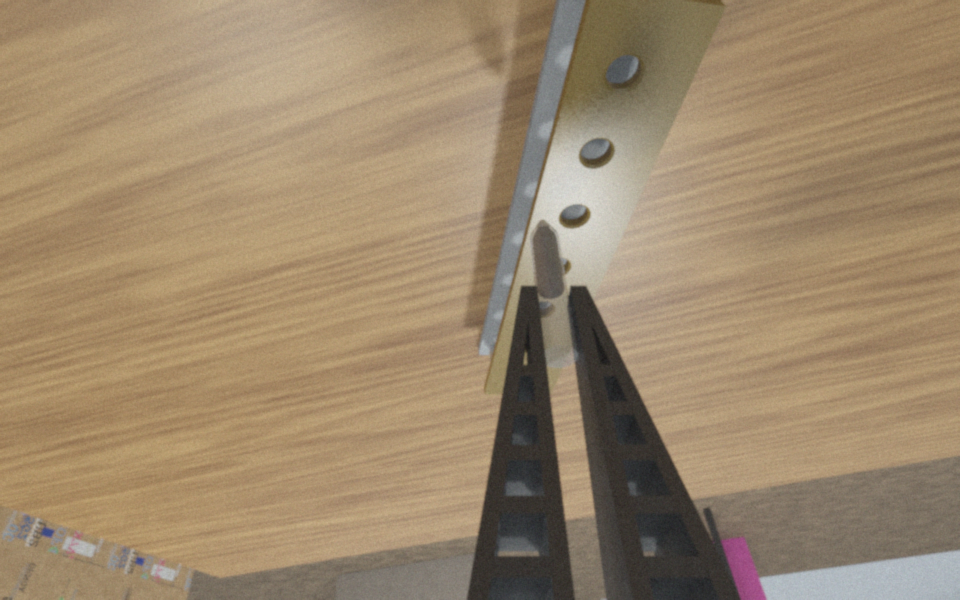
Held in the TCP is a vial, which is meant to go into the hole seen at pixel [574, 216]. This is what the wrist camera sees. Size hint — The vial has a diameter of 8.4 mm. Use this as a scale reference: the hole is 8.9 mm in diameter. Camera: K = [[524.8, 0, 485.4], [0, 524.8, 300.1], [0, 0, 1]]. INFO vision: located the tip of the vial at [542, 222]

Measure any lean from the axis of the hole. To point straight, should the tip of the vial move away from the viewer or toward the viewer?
toward

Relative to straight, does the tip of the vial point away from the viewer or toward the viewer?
away

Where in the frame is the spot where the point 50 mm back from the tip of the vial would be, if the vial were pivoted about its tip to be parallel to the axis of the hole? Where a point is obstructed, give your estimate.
[571, 359]

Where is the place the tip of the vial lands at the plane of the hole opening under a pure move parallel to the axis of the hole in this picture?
[538, 205]

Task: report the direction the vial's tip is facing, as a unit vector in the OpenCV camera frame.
[0.00, -0.70, 0.72]

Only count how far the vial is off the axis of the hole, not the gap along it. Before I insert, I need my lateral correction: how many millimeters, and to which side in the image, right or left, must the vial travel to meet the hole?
10 mm, right

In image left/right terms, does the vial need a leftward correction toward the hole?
No

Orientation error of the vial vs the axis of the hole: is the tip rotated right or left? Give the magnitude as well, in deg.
Right, 2 degrees

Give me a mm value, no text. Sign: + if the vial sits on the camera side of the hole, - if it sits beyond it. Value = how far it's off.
8

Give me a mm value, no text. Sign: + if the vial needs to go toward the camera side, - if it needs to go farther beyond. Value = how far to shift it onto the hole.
-8

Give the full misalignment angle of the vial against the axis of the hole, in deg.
6 degrees
